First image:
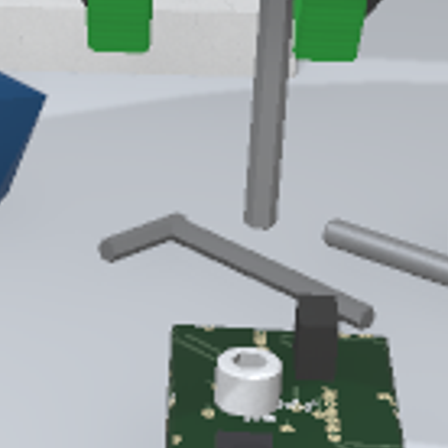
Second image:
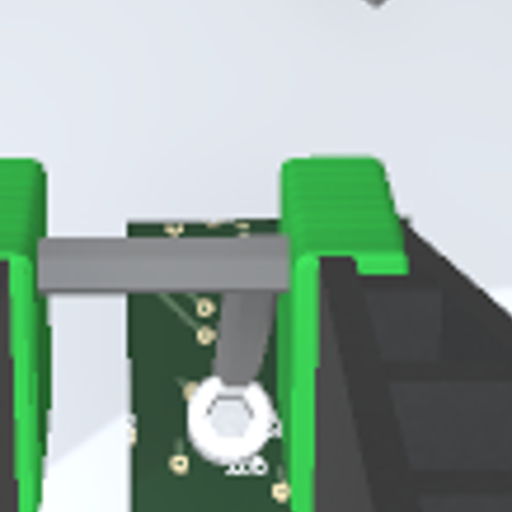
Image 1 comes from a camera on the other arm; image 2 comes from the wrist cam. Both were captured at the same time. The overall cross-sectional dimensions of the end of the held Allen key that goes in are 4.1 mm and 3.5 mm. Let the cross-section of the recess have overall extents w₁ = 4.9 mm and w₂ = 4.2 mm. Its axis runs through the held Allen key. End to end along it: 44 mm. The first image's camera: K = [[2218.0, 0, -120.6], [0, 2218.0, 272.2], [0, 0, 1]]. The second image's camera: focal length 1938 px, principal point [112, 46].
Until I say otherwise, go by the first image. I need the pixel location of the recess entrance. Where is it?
[249, 360]

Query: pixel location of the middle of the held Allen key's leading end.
[259, 224]

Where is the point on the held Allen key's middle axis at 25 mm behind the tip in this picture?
[274, 36]

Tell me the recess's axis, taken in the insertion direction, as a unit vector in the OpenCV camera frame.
[0.01, 0.90, 0.44]

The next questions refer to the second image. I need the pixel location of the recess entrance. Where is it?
[230, 414]

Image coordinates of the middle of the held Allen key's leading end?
[236, 370]

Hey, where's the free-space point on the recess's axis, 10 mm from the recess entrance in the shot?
[233, 398]

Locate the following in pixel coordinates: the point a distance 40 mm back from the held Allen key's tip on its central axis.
[256, 271]

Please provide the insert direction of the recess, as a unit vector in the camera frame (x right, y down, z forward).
[0.03, 0.33, 0.94]

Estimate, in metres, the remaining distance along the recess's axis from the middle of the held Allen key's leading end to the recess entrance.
0.0188 m

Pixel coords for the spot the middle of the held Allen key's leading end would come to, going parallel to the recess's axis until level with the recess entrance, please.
[229, 402]

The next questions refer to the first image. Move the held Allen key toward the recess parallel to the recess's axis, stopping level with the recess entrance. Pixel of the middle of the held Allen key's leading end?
[249, 356]

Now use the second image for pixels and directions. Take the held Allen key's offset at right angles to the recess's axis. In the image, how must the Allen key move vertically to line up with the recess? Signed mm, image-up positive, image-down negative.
-1.2 mm

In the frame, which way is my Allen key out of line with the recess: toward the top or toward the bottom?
top

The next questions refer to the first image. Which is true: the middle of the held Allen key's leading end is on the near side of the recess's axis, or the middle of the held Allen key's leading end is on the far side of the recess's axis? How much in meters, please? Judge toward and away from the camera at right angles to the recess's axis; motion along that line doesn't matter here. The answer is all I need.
far side, 0.0012 m

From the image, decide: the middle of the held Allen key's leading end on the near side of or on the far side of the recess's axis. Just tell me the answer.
far side
